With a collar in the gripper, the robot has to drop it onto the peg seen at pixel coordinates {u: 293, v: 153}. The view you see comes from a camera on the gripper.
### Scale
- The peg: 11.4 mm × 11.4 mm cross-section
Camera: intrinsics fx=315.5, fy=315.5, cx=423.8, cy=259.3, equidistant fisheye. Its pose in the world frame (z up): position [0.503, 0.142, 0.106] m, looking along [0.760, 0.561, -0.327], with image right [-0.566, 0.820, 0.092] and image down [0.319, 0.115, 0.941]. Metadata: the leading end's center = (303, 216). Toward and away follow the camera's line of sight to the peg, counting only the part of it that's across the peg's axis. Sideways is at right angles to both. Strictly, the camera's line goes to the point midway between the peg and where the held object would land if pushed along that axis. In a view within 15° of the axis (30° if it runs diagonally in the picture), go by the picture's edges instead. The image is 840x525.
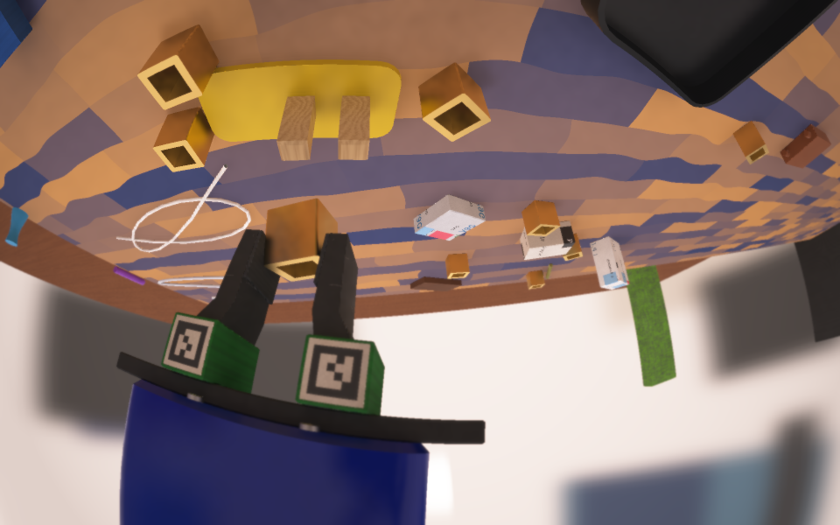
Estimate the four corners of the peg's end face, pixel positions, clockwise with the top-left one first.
(279, 145), (303, 145), (306, 160), (283, 160)
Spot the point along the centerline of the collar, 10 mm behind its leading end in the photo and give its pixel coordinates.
(302, 242)
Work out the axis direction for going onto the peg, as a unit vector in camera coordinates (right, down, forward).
[-0.09, -0.94, 0.33]
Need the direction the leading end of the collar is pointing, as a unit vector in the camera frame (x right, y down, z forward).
[-0.13, -0.94, 0.33]
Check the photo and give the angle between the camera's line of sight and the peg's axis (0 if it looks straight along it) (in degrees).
52°
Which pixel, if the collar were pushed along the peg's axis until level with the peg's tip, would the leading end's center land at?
(308, 164)
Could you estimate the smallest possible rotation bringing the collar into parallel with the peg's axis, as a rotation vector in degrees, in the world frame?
[2, 1, 0]
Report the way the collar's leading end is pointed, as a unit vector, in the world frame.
[0.03, -0.03, -1.00]
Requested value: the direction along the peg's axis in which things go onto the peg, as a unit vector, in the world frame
[0.00, 0.00, -1.00]
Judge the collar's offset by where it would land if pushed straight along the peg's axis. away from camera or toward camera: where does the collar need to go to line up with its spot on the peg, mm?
toward camera, 6.4 mm
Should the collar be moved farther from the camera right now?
No
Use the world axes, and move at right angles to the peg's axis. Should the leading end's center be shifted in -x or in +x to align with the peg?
-x
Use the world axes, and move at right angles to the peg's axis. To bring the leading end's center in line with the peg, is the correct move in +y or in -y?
-y
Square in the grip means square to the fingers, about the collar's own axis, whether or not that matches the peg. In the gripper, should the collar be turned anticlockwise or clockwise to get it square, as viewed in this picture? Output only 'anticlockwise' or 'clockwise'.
clockwise
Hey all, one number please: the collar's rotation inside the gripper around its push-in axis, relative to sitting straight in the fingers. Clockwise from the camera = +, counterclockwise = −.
-7°
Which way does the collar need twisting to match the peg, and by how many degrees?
Clockwise, 18°
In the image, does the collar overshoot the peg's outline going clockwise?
No.
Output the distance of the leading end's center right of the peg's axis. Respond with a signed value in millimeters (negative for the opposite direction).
6.5
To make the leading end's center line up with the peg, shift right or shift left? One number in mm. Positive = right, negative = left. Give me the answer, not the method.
-6.5
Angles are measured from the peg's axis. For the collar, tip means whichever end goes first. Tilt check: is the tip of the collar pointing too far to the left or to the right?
left
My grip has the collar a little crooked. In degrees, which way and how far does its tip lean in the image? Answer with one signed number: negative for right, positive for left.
2°
